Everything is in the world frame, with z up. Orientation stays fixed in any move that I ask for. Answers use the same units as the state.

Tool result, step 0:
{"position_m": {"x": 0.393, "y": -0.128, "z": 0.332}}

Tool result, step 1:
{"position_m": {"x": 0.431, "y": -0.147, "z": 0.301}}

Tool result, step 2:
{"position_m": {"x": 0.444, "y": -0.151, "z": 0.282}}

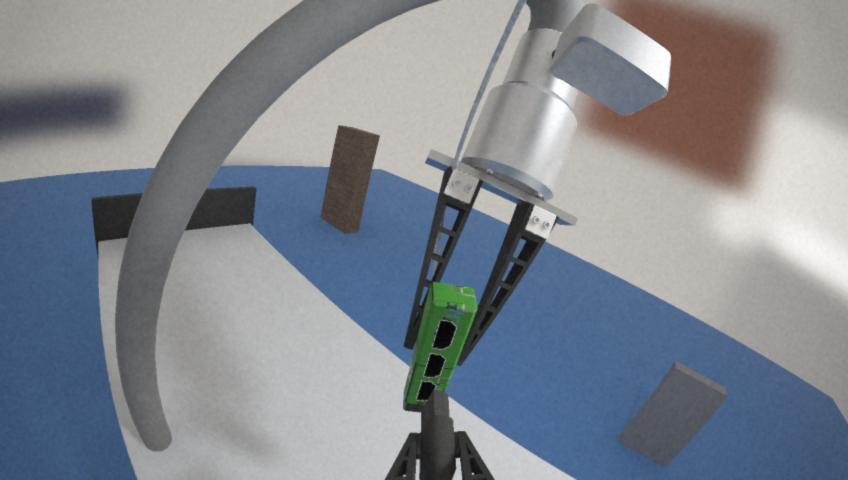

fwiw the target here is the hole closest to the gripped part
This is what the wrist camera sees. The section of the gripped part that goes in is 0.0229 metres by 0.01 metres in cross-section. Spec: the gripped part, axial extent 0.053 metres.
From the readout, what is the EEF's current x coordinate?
0.444
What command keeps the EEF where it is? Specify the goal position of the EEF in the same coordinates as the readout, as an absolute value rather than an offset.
{"x": 0.444, "y": -0.151, "z": 0.282}
